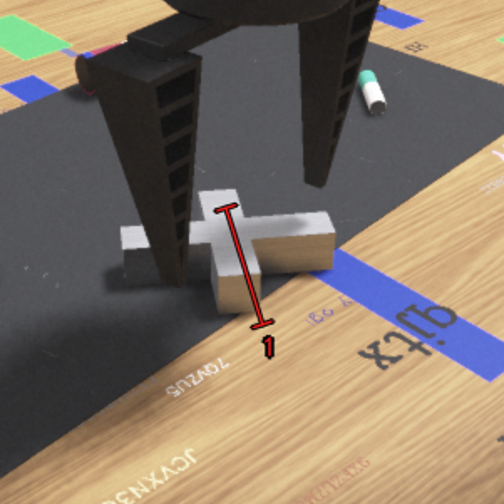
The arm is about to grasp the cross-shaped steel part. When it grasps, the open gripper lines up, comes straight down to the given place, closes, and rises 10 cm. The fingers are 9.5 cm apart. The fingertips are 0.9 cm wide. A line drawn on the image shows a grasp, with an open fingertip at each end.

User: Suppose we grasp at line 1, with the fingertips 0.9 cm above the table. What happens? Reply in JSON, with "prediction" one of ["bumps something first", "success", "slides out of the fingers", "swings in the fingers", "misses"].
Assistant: {"prediction": "success"}
